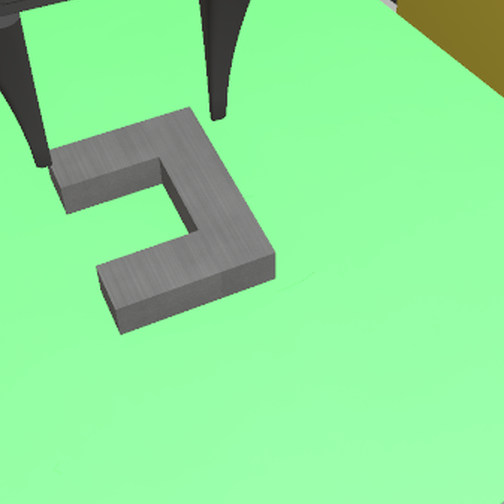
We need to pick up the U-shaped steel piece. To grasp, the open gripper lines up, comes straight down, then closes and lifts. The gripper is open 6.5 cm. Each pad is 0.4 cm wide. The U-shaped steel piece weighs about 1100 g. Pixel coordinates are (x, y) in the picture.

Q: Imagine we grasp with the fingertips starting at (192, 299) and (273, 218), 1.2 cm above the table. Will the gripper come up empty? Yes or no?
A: Yes
